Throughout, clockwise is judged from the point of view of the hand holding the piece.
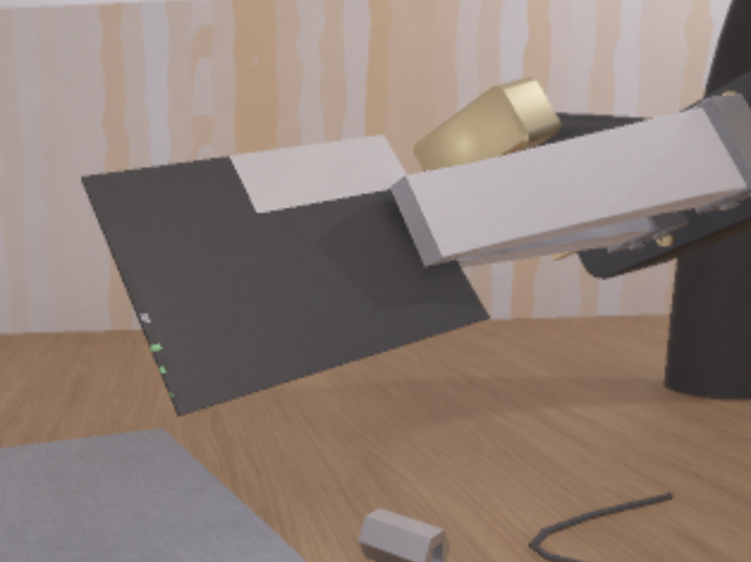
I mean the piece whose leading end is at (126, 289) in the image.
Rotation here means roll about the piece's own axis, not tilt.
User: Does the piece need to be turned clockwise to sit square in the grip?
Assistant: no

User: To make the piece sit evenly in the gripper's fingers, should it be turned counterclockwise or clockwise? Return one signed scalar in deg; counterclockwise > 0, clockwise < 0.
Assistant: 6
